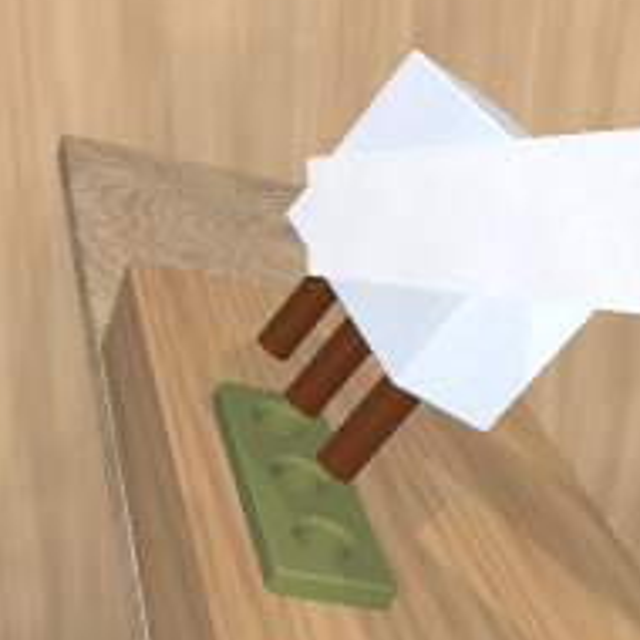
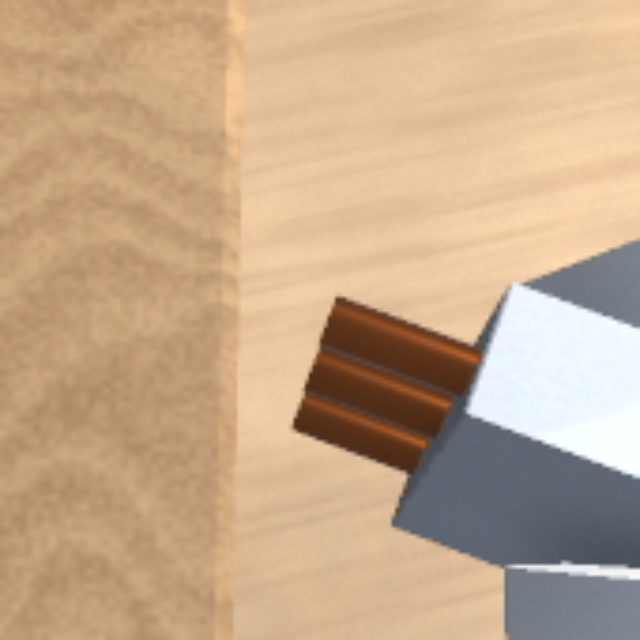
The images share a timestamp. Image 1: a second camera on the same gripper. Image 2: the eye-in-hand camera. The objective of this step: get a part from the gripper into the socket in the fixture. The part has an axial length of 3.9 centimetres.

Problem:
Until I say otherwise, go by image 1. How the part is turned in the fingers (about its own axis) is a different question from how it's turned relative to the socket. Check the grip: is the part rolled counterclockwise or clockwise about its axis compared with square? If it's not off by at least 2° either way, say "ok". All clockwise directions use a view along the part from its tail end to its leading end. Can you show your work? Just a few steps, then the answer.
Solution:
Across its leading end, its midline runs from [286, 397] to [314, 411]
Square in the fingers, that would run from [289, 400] to [312, 407]
So it's rolled about 19° clockwise
Answer: Clockwise

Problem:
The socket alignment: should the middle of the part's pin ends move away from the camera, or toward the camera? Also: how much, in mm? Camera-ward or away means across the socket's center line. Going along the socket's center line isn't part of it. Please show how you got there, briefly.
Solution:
Image 1: leading end at [300, 404], socket at [300, 474]
Image 2: leading end at [311, 367], socket at [214, 393]
Let g be the gap along the axis, d the offset away from image 1's camera, and s the offset to the right in image 1
s ≈ -2.9 mm
In image 1 it looks 7.5 mm out along the axis: 0.86 g + 0.51 d + 0.01 s = 7.5
In image 2 it looks -3.0 mm across the axis (down is positive): 0.76 d + 0.65 s = -3.0
Solving: g = 9.6 mm, d = -1.5 mm
Answer: Away, 1.5 mm

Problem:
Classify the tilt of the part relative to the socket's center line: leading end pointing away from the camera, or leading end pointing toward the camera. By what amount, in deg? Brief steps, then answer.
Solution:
If it were straight, the part would be seen about 62° from end-on
It's seen about 72° from end-on
Its tail end leans 72 - 62 = 10° away from the camera, so its leading end points toward the camera
Answer: Toward, 10°

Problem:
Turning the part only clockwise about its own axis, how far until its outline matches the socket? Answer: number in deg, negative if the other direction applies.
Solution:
5

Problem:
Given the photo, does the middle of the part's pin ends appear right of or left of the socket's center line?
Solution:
Left

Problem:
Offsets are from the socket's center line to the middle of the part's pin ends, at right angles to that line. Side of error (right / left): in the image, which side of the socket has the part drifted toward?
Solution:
Left

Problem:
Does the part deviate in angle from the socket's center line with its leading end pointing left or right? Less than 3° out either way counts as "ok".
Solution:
Left

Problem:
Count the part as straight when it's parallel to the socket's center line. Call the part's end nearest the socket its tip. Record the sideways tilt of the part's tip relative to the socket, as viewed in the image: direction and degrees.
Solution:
Left, 17°
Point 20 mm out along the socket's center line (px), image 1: [356, 332]
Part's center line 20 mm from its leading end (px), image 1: [410, 272]
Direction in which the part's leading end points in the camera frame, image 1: [-0.56, 0.76, 0.32]
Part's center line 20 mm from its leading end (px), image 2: [503, 439]
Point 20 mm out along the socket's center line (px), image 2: [417, 404]
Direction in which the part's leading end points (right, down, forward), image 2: [-0.93, -0.36, 0.06]
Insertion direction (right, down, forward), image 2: [-1.00, -0.05, -0.05]
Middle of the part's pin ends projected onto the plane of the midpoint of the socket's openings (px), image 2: [215, 363]
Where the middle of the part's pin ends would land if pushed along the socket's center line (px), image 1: [275, 470]

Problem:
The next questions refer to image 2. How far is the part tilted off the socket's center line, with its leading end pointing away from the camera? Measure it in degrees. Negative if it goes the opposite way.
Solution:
8

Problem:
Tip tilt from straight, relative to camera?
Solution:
8° away from the camera.
